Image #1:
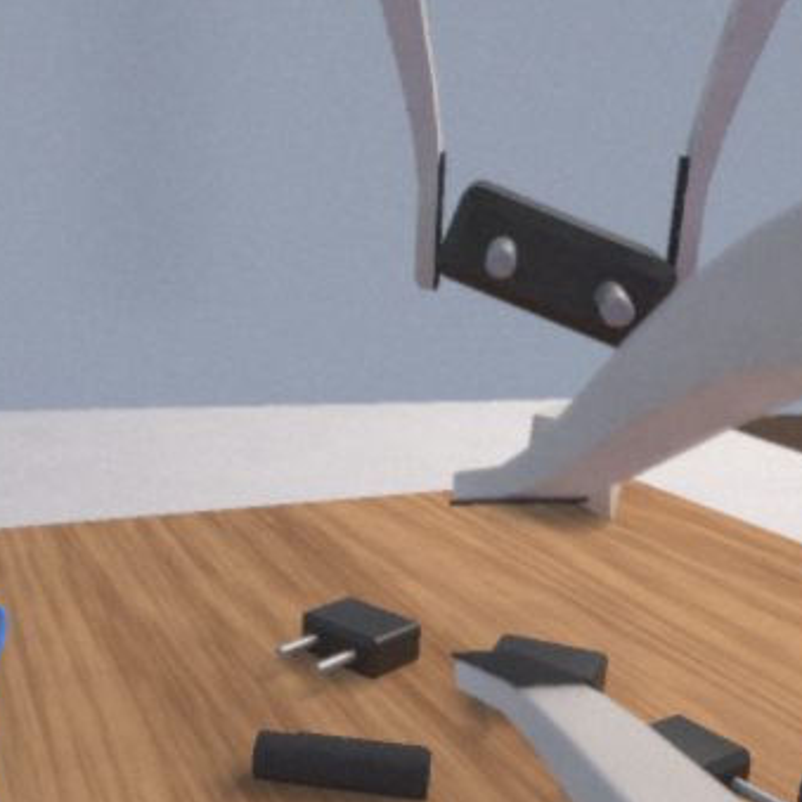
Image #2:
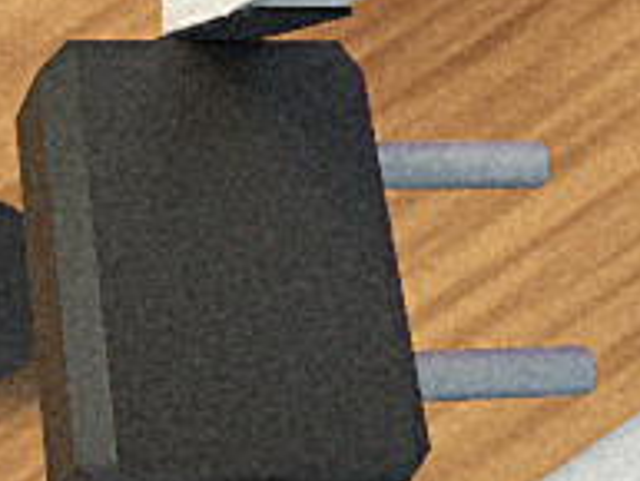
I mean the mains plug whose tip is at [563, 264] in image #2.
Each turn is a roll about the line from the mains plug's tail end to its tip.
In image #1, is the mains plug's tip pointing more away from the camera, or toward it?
toward
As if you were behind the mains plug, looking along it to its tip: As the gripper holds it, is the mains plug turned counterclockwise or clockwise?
counterclockwise
